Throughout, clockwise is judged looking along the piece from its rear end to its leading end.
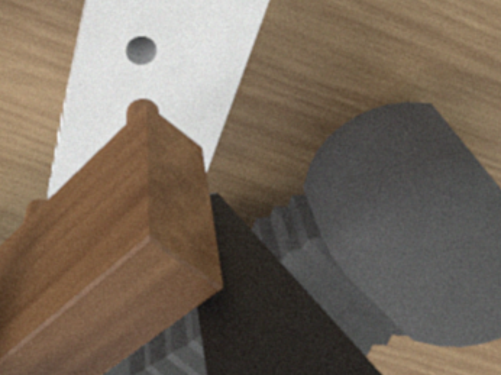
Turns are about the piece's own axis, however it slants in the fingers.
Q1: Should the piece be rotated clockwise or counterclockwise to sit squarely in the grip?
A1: Clockwise
